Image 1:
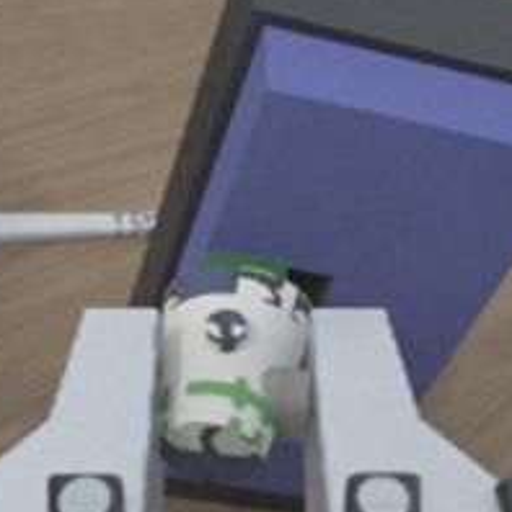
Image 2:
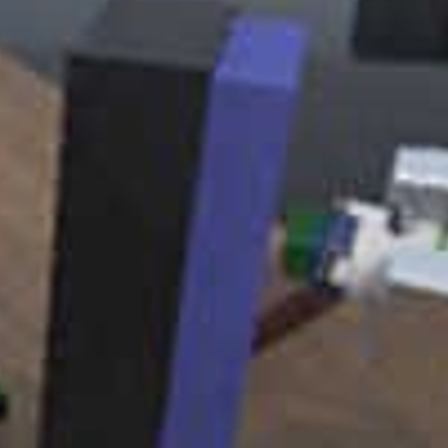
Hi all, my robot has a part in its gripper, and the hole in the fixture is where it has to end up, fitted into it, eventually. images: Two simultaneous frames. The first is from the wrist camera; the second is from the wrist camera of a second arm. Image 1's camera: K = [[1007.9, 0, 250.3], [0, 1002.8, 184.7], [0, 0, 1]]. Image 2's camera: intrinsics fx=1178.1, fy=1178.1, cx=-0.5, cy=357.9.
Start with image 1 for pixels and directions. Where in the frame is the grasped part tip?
[246, 275]
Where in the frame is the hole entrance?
[278, 291]
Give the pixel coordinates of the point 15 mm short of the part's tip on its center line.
[228, 360]
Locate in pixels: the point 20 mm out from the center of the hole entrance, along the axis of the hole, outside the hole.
[284, 416]
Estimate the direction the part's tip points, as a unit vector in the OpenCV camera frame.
[0.13, -0.59, 0.80]
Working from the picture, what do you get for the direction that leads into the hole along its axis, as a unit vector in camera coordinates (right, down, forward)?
[-0.01, -0.67, 0.74]
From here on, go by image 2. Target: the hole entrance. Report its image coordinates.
[267, 252]
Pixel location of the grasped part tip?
[289, 241]
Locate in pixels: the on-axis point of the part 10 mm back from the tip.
[350, 251]
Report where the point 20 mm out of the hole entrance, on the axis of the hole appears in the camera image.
[385, 269]
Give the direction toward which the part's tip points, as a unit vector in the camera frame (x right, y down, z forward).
[-0.91, -0.20, 0.36]
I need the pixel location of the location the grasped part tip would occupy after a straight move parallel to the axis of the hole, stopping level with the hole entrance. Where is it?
[269, 238]
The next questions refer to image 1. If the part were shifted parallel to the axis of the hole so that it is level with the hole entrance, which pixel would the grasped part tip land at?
[245, 257]
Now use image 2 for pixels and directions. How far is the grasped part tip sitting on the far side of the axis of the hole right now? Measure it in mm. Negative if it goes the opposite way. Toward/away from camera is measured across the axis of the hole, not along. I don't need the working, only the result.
-7.7
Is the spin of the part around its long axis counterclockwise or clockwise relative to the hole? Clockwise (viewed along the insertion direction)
counterclockwise
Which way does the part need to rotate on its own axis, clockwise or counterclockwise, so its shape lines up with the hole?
clockwise
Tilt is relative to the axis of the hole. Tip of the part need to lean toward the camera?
Yes
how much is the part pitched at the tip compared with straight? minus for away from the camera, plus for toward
-10°
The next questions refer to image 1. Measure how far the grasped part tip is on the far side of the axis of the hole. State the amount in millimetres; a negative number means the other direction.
-6.8
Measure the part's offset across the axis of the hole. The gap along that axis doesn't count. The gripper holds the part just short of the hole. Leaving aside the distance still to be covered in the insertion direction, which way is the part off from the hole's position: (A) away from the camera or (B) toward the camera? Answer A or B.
B
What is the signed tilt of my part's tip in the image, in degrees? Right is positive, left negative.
8°
